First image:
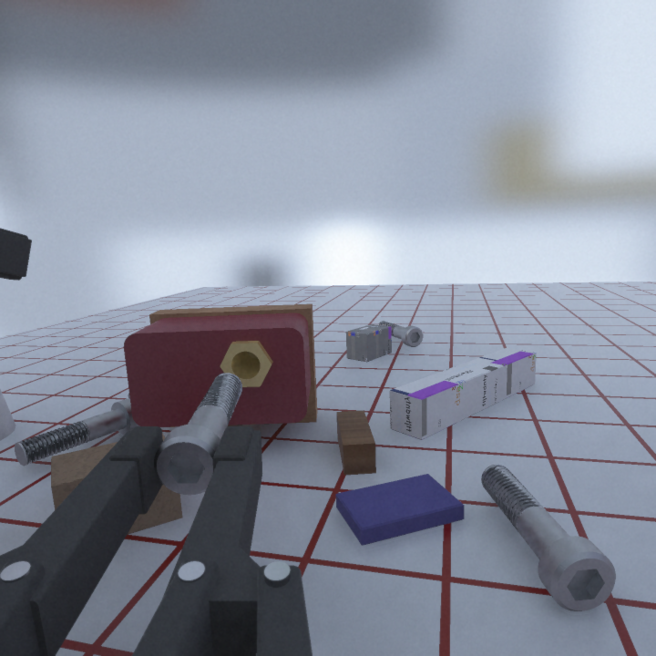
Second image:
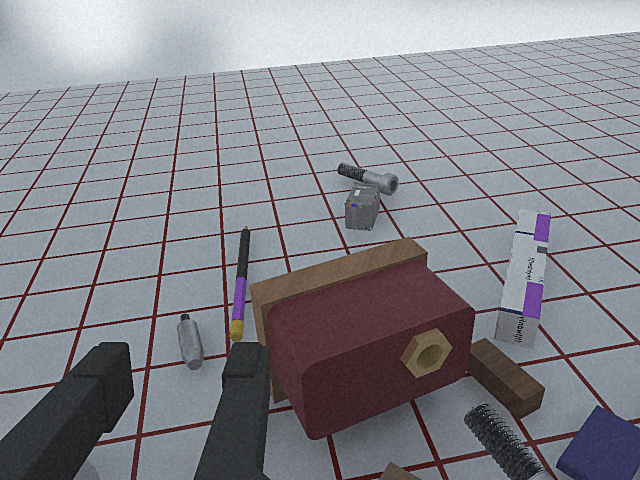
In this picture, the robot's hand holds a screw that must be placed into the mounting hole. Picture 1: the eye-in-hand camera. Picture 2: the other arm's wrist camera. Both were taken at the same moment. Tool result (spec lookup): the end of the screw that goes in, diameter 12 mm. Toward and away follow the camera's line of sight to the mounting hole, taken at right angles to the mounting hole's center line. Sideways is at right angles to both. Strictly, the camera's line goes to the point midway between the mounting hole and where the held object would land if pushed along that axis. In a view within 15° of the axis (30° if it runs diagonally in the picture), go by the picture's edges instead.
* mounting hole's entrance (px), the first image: [245, 365]
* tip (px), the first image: [228, 386]
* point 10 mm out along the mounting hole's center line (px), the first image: [241, 371]
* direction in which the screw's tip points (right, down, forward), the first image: [0.00, -0.27, 0.96]
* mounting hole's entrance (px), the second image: [429, 356]
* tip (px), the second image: [475, 412]
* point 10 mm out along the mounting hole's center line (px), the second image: [443, 372]
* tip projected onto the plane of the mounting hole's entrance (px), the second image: [427, 356]
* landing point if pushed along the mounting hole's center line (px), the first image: [242, 364]

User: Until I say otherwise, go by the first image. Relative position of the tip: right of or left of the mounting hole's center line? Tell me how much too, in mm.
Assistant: left, 1 mm

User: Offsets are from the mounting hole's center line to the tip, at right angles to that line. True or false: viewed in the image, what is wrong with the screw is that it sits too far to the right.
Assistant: False

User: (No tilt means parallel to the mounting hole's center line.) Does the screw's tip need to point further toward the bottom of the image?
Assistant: Yes

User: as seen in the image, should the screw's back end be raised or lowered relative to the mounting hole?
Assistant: it should be raised.

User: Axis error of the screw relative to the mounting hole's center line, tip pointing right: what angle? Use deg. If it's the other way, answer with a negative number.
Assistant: -1

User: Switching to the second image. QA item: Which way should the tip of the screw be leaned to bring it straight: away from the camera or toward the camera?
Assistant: The tip should be leaned 4° away from the camera.

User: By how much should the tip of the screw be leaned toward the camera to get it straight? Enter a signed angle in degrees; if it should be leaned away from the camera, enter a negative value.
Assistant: -4°
